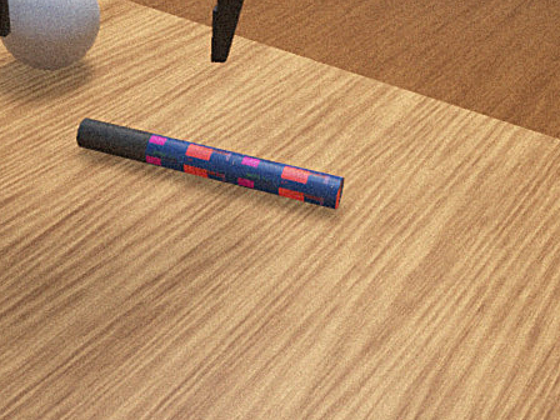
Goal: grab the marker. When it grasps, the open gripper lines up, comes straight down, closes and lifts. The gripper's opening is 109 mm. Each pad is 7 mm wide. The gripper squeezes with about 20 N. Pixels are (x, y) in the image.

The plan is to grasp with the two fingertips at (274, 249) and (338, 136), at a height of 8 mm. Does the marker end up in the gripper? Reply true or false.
true
